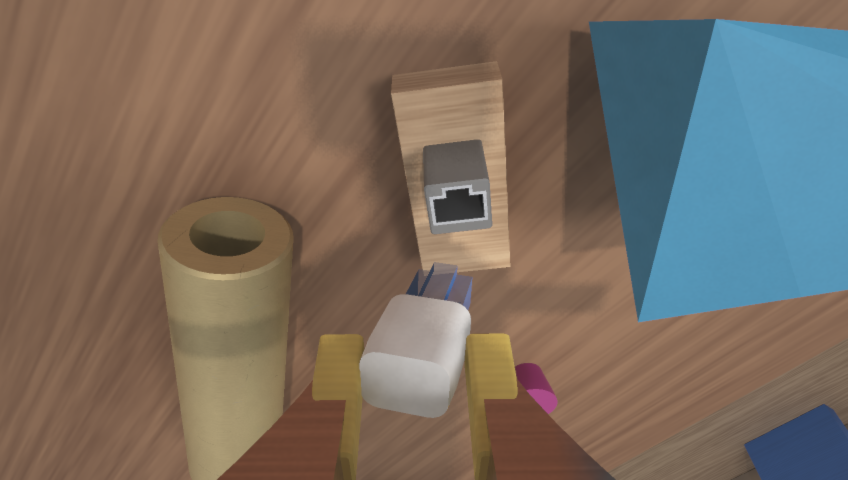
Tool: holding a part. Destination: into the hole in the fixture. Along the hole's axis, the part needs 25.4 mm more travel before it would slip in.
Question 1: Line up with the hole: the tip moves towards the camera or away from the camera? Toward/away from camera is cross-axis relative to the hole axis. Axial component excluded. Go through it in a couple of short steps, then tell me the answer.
Tip at (444, 285), hole at (459, 208)
Gap along the axis ≈ 25.4 mm
Pushed straight in, it lands at (440, 215)
Its miss has a component of 5.0 px away from the camera
Scale that way ≈ 3.24 px/mm
Offset = 5.0 / 3.24 = 1.5 mm
Final answer: Towards

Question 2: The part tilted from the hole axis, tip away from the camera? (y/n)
Yes

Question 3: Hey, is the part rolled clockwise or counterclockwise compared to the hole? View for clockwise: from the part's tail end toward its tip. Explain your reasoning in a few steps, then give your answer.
Across its tip, its midline runs from (418, 281) to (471, 289)
Matched to the hole, that would run from (418, 285) to (471, 286)
So it's rolled about 8° clockwise
Final answer: Clockwise

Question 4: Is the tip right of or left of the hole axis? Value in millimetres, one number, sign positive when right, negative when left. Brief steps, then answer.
Tip at (444, 285), hole at (459, 208)
Gap along the axis ≈ 25.4 mm
Pushed straight in, it lands at (440, 215)
Its miss has a component of 19.4 px left
Scale that way ≈ 4.03 px/mm
Offset = 19.4 / 4.03 = 4.8 mm
Final answer: -4.8

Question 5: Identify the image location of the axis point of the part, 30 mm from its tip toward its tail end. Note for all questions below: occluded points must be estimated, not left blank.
(408, 372)

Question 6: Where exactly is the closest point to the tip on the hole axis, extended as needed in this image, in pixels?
(466, 278)
